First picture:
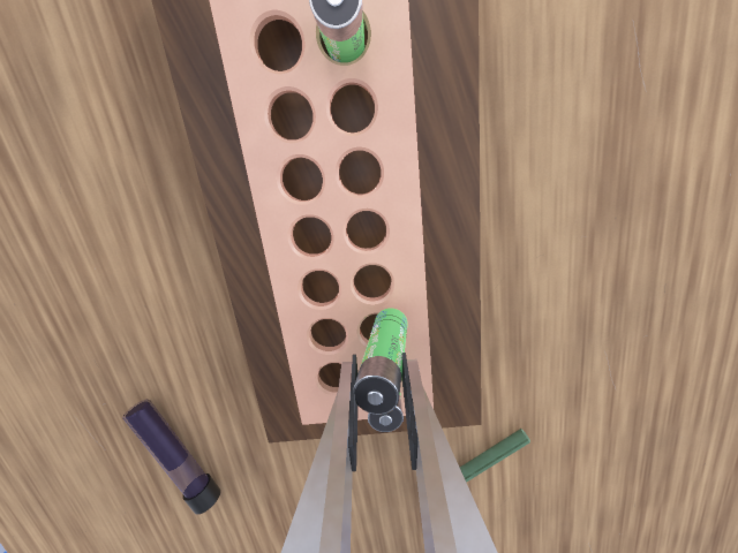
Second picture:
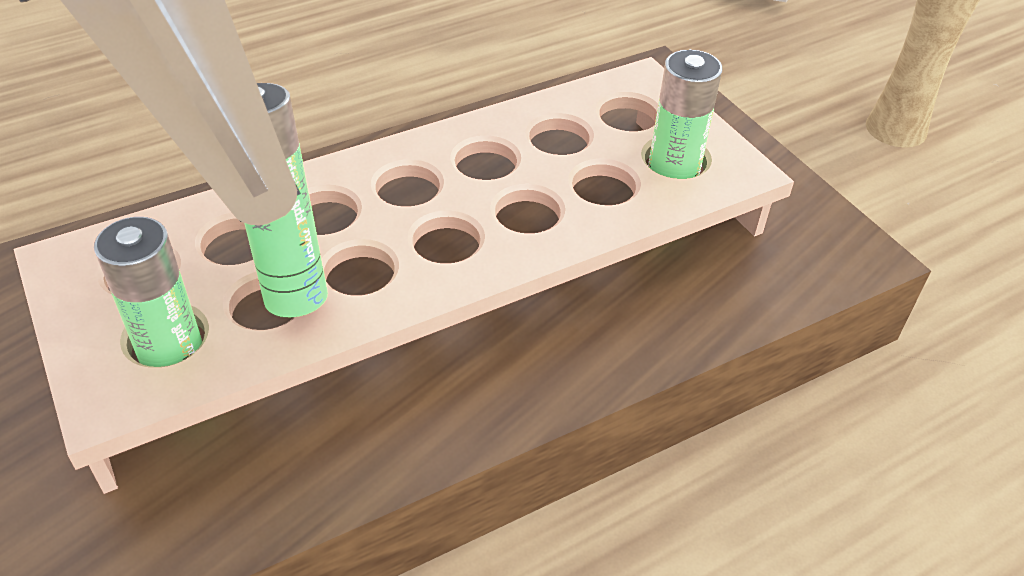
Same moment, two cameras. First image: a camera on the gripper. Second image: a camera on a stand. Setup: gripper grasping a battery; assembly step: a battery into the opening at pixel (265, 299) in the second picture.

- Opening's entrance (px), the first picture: (378, 331)
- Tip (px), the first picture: (391, 322)
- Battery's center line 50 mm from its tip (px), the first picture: (375, 396)
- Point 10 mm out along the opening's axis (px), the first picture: (378, 342)
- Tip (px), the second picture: (296, 298)
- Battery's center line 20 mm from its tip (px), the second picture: (280, 225)
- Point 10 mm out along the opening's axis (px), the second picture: (258, 268)
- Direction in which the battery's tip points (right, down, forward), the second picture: [0.04, 0.79, 0.62]
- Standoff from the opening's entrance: 3.6 mm
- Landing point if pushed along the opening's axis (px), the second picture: (298, 309)
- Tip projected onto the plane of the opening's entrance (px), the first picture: (391, 319)
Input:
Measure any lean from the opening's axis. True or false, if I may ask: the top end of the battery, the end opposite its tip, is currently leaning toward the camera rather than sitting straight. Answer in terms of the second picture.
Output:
False
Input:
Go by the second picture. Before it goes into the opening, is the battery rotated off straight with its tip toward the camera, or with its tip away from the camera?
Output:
It's rotated with its tip toward the camera.
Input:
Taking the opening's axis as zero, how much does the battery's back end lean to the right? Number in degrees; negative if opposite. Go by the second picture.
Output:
-1
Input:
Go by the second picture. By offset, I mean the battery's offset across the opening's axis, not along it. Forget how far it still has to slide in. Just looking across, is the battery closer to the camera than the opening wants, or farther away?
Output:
closer
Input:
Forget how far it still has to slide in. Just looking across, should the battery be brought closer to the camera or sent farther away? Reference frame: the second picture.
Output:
farther away
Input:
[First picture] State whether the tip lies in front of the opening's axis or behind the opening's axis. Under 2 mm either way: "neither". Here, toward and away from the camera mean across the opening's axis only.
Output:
In front
